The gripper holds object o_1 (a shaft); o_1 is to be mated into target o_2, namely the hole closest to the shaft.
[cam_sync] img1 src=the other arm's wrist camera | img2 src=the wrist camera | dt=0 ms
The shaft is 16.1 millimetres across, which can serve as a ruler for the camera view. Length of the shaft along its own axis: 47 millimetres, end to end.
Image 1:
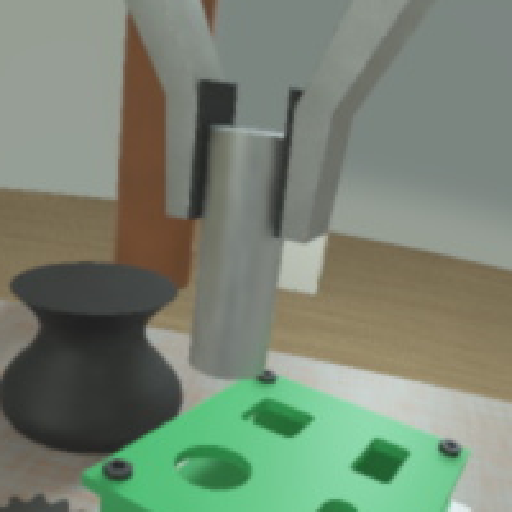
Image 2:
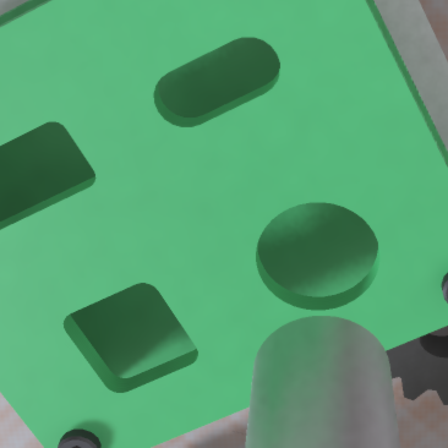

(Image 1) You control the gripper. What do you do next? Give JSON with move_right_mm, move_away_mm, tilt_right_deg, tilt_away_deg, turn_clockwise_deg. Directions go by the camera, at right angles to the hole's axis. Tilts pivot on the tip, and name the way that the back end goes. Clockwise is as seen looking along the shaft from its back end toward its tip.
{"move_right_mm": 0.3, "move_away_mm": 0.2, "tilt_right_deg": 0, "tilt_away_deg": 0, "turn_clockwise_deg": 0}
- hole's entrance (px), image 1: (213, 466)
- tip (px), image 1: (227, 363)
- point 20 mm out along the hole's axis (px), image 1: (224, 388)
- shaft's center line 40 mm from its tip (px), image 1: (249, 169)
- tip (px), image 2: (321, 373)
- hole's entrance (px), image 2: (317, 257)
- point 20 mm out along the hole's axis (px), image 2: (318, 342)
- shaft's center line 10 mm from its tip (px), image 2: (322, 434)
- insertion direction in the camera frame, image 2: [0.00, -0.37, 0.93]
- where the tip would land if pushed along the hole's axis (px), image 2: (320, 257)
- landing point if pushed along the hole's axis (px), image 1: (212, 466)
